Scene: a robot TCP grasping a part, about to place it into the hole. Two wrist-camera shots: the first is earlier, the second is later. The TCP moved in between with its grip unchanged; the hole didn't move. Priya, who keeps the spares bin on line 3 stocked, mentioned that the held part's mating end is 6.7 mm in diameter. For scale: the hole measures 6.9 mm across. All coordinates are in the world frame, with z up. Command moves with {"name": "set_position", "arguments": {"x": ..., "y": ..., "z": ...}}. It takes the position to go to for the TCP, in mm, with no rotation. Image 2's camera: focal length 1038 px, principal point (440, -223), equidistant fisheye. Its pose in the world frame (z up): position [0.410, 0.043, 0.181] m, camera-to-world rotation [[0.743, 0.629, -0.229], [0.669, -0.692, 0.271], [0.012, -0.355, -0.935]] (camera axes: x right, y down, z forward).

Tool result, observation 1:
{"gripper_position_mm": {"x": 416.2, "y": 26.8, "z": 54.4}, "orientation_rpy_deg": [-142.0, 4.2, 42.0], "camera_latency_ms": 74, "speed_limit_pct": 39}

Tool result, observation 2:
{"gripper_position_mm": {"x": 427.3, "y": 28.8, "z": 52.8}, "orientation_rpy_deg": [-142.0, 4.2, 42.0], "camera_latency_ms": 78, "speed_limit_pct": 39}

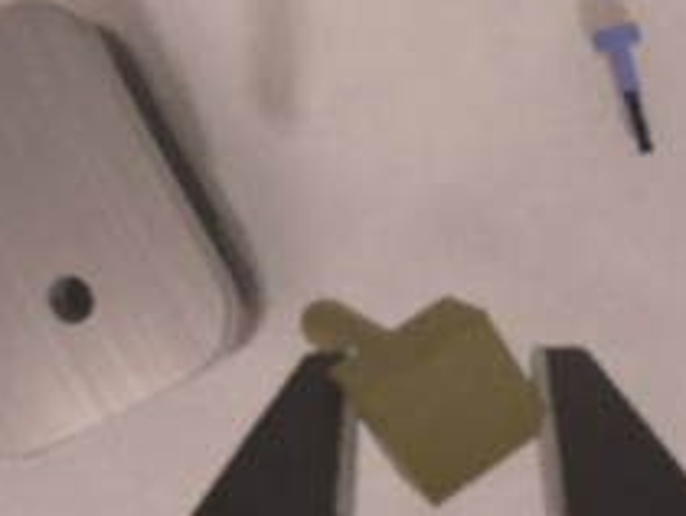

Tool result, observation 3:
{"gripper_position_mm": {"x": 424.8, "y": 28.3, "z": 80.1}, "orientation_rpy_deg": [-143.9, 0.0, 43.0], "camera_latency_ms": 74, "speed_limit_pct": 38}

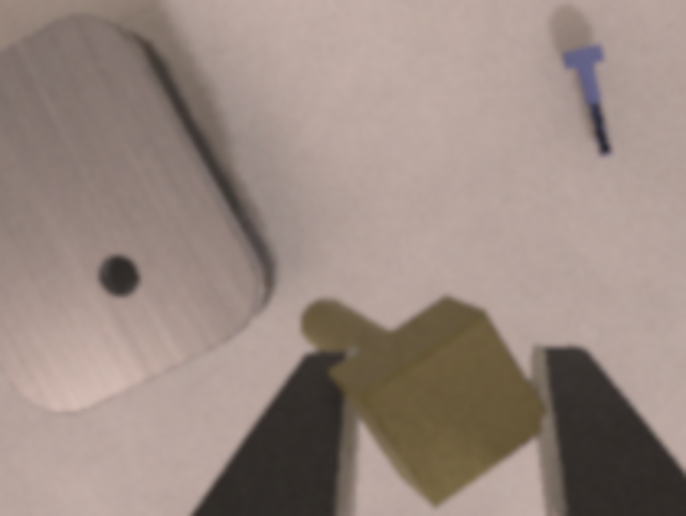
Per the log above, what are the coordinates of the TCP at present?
{"x": 424.8, "y": 28.3, "z": 80.1}

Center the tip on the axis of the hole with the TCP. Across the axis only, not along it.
{"name": "set_position", "arguments": {"x": 398.4, "y": 5.2, "z": 80.1}}
